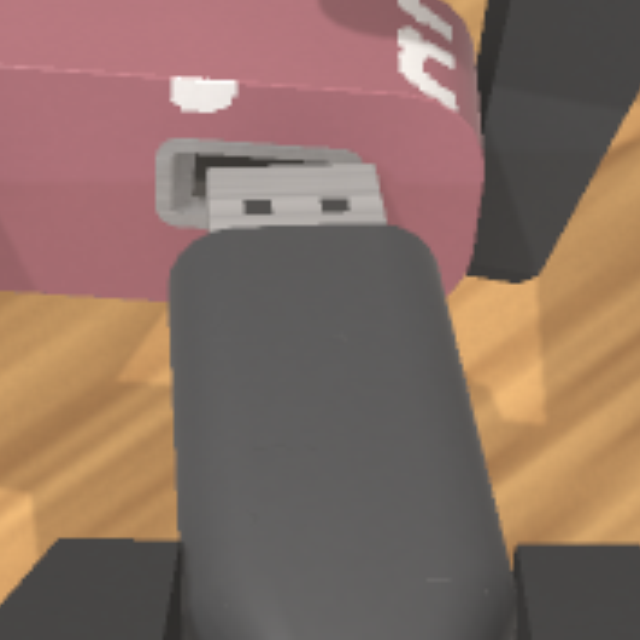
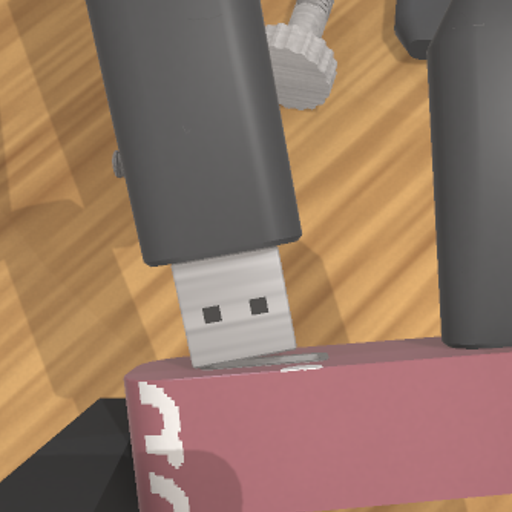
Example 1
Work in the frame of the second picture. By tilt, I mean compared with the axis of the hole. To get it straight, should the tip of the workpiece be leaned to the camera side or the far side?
Lean it 1.6° to the camera side.
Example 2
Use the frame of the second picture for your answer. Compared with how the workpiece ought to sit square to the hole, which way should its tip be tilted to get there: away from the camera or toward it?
Toward it
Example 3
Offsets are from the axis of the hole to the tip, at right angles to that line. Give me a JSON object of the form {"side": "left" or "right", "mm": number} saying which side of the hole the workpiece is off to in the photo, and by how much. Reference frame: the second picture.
{"side": "left", "mm": 2.2}
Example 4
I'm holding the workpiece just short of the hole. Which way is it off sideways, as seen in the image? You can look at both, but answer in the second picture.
Left.
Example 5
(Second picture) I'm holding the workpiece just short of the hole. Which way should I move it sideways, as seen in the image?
Right.
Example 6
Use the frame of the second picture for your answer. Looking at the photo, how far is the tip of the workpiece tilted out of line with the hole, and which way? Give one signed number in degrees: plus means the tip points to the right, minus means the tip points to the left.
5.9°
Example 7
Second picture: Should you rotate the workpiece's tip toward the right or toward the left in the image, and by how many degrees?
Toward the left, 5.9°
